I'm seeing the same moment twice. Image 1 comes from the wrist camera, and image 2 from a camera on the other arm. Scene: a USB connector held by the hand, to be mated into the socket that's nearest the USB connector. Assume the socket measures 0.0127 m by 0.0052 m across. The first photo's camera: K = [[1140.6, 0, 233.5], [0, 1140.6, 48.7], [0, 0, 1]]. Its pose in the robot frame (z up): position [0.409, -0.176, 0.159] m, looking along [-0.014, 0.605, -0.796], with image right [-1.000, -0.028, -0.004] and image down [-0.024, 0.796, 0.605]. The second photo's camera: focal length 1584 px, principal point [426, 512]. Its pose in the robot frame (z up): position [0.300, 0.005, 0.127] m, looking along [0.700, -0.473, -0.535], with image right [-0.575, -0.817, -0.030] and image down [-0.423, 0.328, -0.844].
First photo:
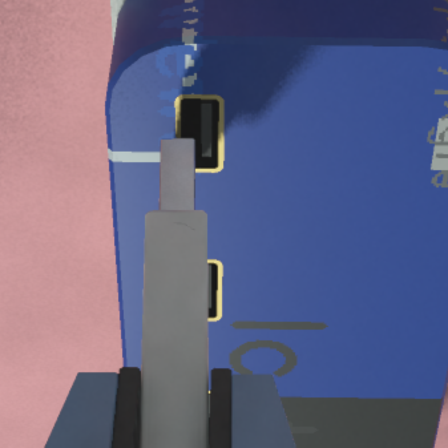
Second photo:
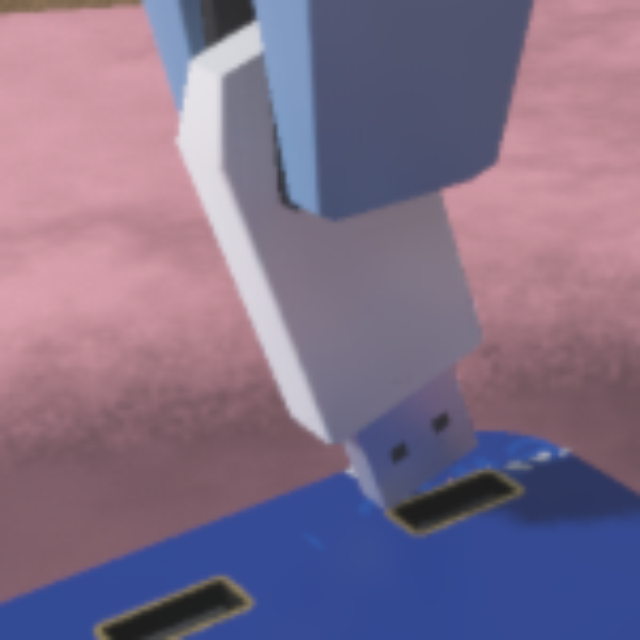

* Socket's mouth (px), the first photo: [199, 134]
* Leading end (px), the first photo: [178, 160]
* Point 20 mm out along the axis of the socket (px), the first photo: [195, 243]
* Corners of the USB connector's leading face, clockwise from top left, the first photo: [160, 137], [194, 137], [195, 182], [163, 182]
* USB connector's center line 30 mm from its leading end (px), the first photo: [176, 378]
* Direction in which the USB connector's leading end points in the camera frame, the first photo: [-0.02, -0.81, 0.58]
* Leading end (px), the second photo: [421, 469]
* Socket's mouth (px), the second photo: [454, 501]
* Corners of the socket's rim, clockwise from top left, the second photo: [388, 511], [488, 470], [519, 491], [418, 533]
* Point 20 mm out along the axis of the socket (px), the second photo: [450, 320]
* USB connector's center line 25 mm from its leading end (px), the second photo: [350, 271]
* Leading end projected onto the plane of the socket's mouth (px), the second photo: [422, 496]
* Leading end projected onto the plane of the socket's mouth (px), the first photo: [179, 145]
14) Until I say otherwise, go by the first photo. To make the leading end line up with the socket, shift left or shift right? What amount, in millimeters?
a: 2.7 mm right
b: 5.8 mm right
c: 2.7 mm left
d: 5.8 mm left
a
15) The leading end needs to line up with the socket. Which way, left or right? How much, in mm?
Right, 2.7 mm
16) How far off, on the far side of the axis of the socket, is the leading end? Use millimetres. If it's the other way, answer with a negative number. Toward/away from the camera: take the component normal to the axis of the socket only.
+2.1
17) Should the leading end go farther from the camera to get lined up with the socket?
No
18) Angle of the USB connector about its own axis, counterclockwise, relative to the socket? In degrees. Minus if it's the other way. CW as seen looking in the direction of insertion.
0
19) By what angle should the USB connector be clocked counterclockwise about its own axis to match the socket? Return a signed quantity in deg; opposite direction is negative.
0
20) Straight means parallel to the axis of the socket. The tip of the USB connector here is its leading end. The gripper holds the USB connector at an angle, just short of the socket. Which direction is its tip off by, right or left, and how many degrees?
Left, 3 degrees
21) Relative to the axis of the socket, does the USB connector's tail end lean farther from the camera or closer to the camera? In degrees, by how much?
Farther, 17°
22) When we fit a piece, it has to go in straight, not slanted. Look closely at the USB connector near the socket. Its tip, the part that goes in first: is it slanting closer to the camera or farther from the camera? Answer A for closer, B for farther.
A
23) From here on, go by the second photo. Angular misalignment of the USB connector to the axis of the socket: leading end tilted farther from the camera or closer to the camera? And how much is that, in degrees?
Farther, 12°
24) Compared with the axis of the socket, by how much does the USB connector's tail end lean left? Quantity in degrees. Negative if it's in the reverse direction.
+13
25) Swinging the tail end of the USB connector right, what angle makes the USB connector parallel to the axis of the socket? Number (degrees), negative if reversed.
+13
